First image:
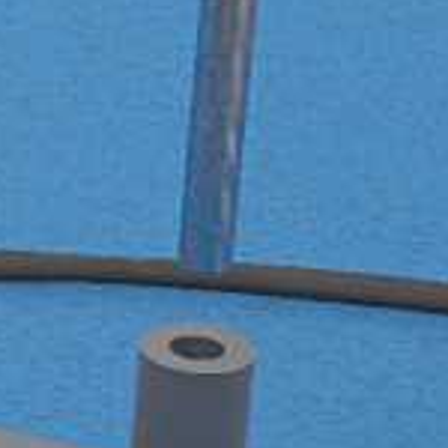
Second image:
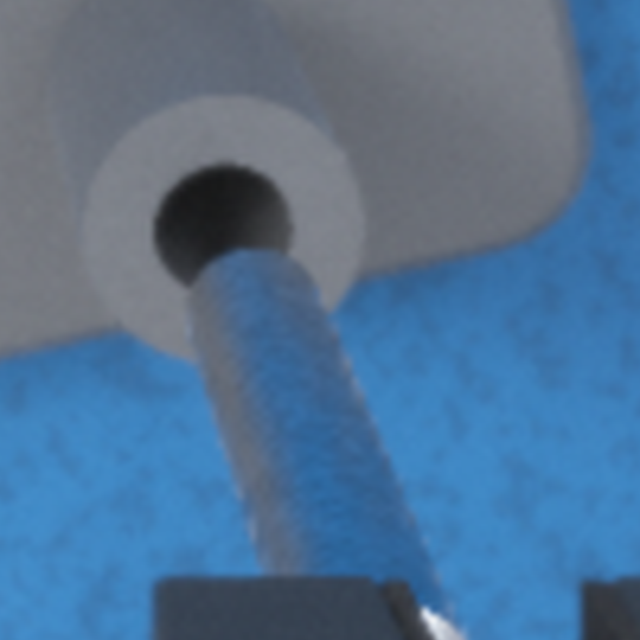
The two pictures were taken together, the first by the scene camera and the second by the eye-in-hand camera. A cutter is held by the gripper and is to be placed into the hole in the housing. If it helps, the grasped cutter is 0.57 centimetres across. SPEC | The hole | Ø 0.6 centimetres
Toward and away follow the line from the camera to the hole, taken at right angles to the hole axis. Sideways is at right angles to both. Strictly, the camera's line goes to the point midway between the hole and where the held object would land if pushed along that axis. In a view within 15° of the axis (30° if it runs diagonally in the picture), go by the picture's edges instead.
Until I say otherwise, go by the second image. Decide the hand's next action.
It's lined up and straight, so push it straight in.
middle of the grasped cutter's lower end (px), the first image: x=204, y=265
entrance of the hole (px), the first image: x=196, y=348
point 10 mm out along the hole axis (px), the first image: x=204, y=262
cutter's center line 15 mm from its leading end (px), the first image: x=216, y=134
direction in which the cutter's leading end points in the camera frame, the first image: [0.02, 0.92, 0.38]
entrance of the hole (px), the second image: x=223, y=230
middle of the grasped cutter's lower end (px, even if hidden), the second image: x=252, y=309
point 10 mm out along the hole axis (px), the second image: x=252, y=310
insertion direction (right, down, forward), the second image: [0.00, -0.22, 0.98]
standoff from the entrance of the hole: 9.7 mm
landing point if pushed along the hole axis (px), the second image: x=223, y=231
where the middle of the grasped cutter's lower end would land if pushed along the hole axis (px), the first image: x=196, y=348
